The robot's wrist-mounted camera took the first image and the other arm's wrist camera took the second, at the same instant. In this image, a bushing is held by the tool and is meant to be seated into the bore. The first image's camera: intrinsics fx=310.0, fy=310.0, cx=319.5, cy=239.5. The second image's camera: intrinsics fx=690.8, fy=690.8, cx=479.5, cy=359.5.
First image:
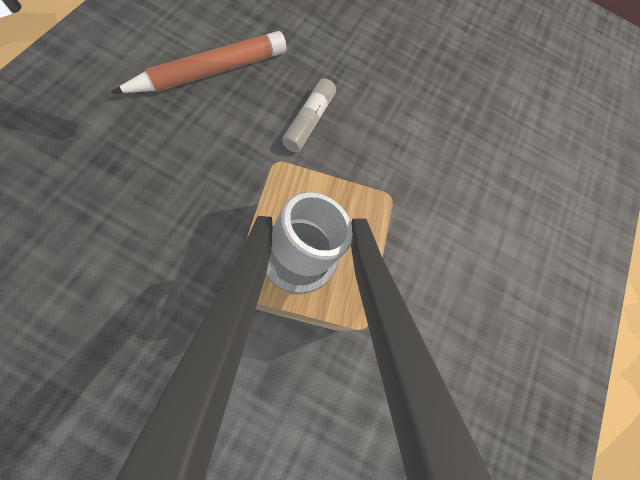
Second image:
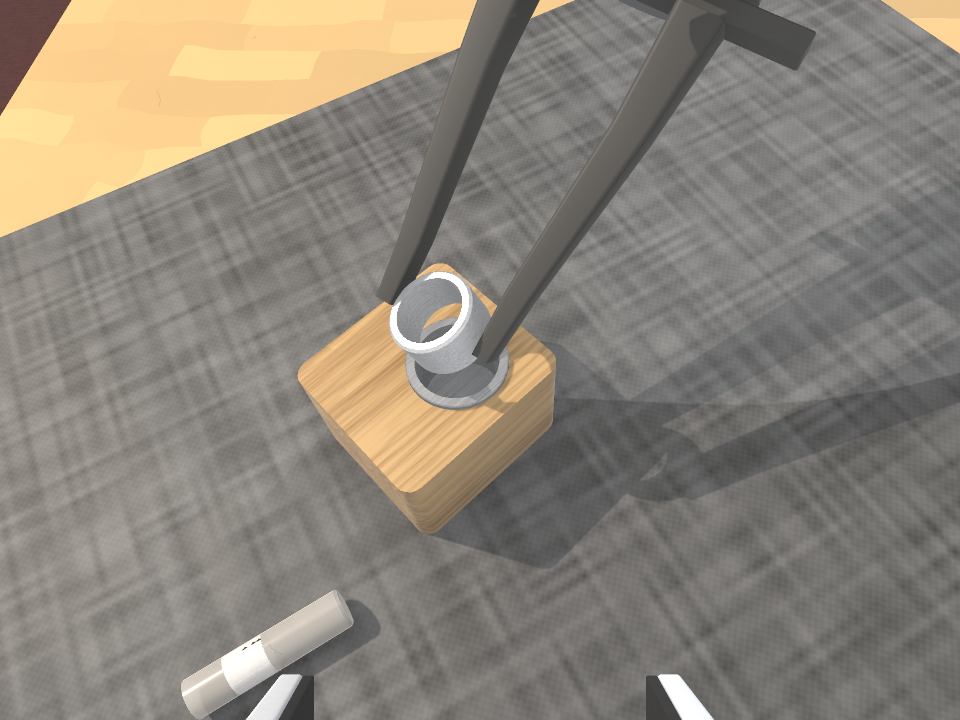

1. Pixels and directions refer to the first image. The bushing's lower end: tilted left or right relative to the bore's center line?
left

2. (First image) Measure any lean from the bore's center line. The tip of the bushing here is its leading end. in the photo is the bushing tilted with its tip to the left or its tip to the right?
left

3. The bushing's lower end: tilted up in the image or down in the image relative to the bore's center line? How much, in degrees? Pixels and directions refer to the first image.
down, 12°

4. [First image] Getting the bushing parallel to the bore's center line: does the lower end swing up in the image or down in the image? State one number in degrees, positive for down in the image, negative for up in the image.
-12

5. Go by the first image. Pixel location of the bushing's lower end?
[304, 243]

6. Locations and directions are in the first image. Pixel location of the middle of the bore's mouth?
[300, 253]

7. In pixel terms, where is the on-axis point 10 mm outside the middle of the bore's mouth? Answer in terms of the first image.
[302, 247]

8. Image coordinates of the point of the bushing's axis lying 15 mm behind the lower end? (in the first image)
[318, 223]

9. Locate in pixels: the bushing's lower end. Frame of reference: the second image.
[451, 333]

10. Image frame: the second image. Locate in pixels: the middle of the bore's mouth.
[456, 359]

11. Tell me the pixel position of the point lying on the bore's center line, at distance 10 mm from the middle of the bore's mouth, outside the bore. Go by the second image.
[453, 344]

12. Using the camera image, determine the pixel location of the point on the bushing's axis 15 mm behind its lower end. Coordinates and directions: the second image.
[429, 311]

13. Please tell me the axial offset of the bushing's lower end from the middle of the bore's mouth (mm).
16.5 mm

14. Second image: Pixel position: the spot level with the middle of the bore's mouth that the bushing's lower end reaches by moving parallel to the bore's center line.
[456, 359]

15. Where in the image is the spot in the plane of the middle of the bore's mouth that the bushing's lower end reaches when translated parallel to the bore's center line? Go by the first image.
[300, 253]

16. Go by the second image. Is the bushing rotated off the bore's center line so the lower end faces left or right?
right
